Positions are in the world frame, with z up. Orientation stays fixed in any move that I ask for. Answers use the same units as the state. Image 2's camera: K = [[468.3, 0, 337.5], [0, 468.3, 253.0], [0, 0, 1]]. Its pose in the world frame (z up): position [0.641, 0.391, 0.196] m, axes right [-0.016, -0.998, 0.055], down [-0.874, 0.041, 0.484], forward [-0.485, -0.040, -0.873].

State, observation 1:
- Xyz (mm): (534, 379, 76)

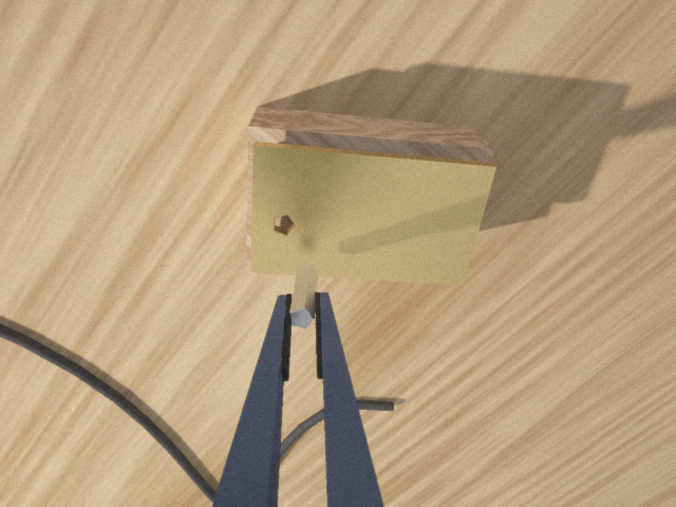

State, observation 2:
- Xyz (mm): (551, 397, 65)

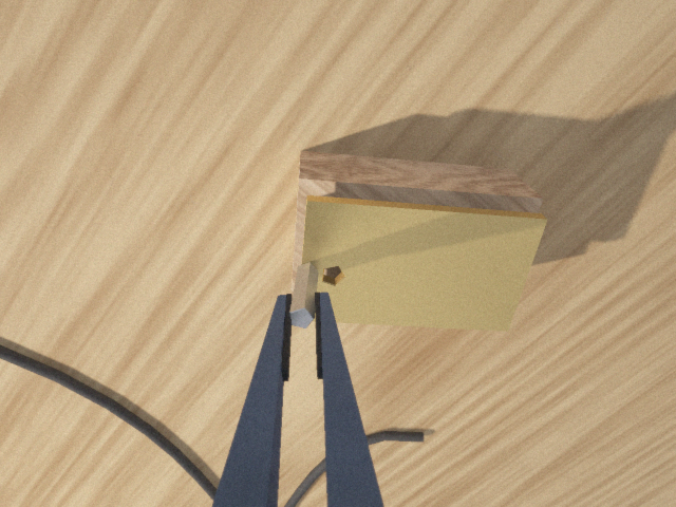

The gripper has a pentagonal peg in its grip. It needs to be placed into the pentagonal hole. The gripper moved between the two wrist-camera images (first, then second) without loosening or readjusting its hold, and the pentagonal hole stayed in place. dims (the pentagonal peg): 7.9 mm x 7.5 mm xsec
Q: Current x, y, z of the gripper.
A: (551, 397, 65)
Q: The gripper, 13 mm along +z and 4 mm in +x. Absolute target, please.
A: (555, 397, 78)
